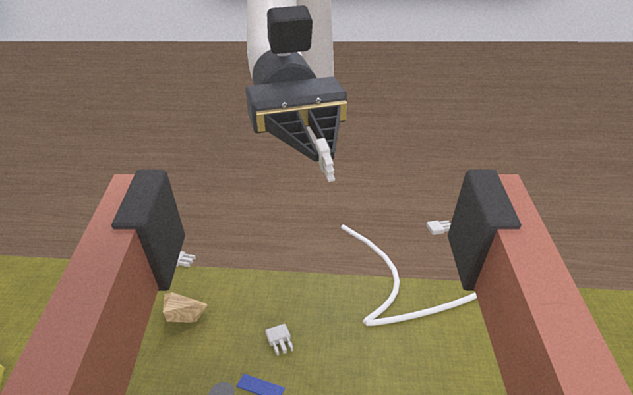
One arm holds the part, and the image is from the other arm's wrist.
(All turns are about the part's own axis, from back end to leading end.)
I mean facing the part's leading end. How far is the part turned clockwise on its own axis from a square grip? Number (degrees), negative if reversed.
-6
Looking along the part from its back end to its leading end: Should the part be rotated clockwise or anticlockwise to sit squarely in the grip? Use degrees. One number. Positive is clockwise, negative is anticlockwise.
-6
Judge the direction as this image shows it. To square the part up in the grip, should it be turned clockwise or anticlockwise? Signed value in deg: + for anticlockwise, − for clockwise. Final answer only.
-6
